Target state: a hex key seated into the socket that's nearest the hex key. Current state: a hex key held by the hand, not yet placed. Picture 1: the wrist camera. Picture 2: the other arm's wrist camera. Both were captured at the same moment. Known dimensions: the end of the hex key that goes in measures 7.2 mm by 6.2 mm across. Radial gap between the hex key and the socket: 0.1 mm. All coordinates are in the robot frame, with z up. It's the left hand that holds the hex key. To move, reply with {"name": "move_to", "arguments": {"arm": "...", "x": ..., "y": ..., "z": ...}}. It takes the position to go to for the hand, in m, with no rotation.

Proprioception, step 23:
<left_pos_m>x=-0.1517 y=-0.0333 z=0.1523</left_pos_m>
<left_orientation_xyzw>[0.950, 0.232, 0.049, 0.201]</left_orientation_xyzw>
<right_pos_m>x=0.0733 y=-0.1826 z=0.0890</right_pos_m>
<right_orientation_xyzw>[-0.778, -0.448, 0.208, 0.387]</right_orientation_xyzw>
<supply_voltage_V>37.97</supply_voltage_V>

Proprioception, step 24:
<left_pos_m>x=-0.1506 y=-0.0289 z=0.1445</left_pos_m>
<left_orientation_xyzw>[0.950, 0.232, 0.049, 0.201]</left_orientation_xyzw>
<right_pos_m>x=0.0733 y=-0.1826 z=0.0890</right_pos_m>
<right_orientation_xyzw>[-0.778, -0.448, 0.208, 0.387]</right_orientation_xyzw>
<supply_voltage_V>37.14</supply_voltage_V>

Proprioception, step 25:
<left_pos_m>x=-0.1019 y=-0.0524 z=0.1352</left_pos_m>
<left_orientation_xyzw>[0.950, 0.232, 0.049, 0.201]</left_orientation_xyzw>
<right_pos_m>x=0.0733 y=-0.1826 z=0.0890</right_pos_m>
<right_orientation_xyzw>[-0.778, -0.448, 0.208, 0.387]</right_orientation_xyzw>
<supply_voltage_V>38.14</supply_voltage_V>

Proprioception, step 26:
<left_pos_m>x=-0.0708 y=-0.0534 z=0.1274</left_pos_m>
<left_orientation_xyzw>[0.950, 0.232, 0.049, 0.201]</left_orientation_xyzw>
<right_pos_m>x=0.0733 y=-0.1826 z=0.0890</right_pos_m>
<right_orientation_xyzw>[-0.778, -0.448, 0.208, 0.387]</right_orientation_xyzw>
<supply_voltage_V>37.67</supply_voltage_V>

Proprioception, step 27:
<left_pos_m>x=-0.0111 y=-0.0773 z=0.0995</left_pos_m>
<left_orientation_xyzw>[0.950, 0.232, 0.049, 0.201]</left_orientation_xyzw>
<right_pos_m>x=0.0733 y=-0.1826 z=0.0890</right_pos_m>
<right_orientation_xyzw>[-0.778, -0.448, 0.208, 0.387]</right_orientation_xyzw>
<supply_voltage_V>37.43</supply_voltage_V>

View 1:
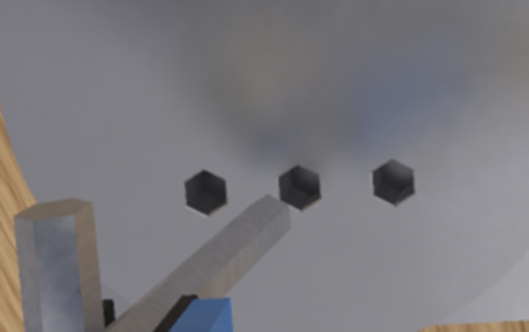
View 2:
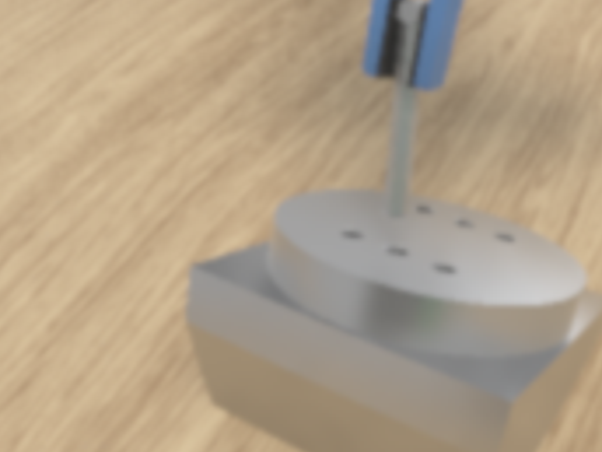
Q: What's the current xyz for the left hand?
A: x=-0.0111 y=-0.0773 z=0.0995
